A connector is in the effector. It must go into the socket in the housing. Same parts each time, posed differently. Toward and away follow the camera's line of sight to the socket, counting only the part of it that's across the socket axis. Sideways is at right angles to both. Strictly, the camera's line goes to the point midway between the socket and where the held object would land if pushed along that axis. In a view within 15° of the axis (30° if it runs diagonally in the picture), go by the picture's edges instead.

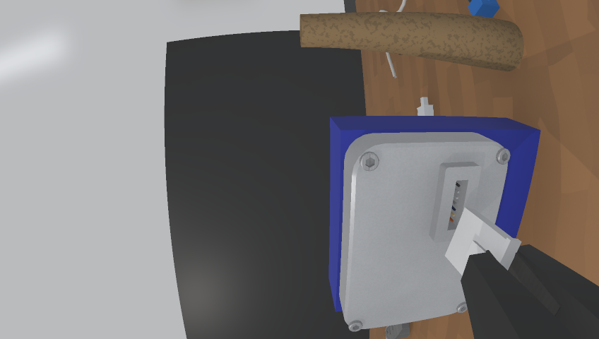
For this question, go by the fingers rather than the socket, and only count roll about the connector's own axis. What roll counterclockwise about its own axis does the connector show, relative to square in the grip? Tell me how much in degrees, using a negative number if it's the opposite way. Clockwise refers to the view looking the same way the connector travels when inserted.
-14.7
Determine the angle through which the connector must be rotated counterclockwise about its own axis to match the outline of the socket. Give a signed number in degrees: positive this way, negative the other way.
14.8
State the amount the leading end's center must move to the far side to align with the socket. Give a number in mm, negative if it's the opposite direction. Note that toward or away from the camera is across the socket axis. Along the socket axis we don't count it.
-6.0

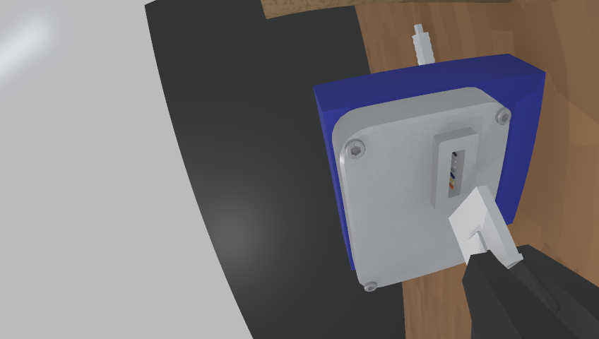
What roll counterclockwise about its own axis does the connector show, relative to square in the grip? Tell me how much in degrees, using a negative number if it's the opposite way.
-5.9
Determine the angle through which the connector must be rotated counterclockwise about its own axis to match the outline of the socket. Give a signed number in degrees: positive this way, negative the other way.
15.6
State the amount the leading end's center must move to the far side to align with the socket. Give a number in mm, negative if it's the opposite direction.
-4.6

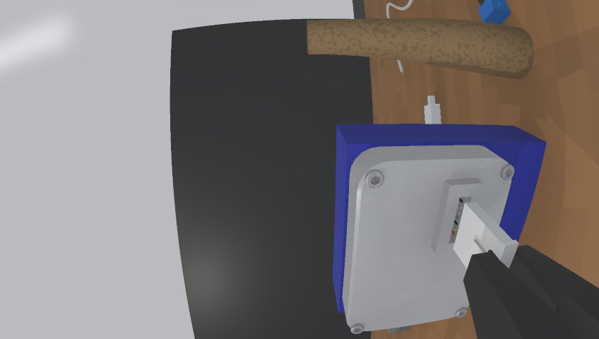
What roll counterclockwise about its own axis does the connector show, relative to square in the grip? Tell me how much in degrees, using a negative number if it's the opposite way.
0.0
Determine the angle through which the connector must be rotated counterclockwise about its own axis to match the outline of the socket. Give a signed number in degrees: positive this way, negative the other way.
0.0
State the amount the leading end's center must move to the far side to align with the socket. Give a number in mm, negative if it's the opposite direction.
0.0

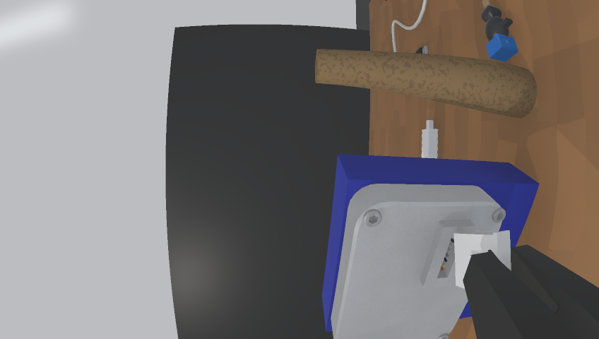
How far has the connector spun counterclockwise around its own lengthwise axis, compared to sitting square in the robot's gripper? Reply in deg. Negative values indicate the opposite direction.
1.3
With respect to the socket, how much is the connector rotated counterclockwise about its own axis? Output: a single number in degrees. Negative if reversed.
5.0
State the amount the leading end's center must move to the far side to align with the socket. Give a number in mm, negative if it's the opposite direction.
3.4

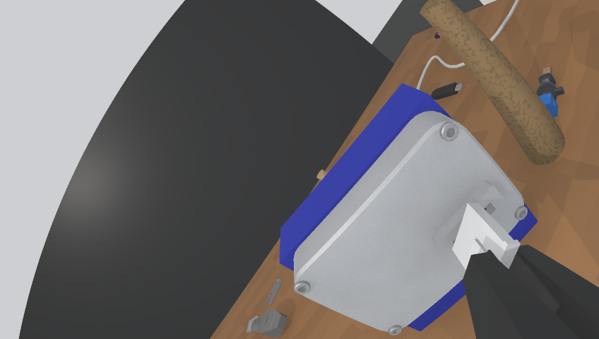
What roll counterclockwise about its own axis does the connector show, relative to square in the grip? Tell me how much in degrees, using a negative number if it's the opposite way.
-5.4
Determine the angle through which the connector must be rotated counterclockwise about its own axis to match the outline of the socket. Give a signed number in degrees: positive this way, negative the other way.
-33.3
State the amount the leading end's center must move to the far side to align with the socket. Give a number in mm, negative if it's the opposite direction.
3.8

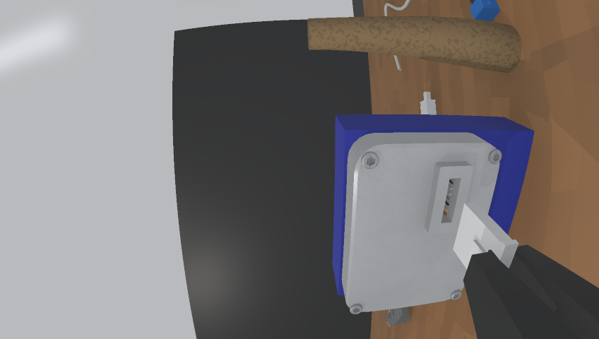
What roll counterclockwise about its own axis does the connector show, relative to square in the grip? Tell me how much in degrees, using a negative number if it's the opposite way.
0.0
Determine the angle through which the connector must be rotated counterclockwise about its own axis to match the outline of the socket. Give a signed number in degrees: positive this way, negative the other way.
0.0

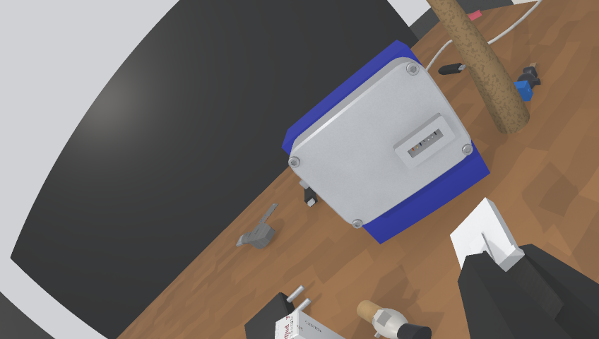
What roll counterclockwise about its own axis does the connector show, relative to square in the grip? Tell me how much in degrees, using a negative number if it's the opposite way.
-27.3
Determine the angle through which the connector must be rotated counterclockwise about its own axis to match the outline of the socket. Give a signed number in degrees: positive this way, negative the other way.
-20.7
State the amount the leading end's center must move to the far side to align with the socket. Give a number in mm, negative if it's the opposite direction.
-4.1
